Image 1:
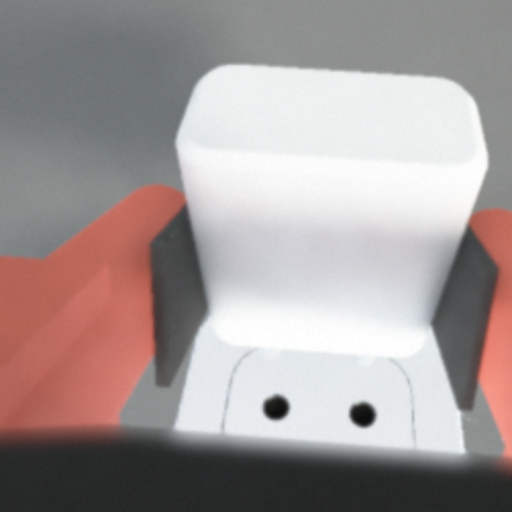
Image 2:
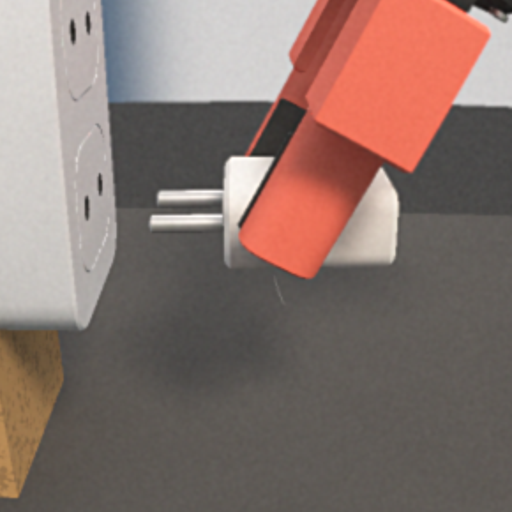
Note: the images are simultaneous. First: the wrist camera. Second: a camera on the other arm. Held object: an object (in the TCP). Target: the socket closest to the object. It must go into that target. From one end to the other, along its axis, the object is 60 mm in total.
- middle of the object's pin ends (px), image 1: (316, 354)
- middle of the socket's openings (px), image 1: (319, 410)
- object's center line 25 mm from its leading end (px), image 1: (321, 281)
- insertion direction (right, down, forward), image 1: [-0.03, 0.66, 0.75]
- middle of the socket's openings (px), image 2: (93, 195)
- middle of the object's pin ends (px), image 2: (154, 211)
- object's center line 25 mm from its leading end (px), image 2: (250, 210)
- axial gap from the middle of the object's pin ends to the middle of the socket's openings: 15.3 mm
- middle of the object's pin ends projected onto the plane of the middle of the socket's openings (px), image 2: (96, 212)
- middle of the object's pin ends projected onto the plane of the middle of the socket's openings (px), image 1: (313, 388)
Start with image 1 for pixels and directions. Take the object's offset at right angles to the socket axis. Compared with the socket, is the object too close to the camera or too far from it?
Too far
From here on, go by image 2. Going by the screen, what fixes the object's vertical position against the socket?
Bring it higher
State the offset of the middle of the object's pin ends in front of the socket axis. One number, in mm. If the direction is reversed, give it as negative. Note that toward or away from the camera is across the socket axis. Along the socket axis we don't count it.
-3.2
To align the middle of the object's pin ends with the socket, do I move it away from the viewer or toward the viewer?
toward
